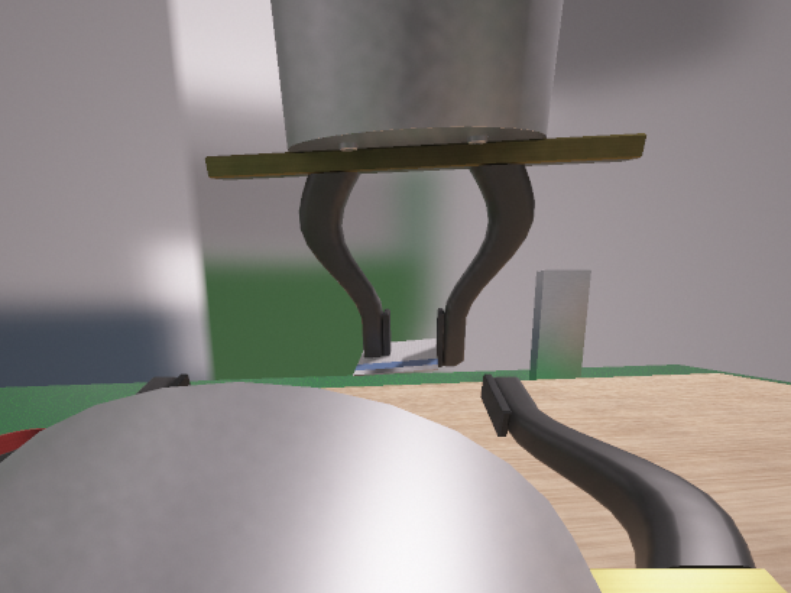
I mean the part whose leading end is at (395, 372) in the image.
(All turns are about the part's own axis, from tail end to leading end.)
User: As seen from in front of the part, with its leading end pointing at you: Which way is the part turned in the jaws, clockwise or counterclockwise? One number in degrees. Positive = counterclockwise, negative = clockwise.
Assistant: 5
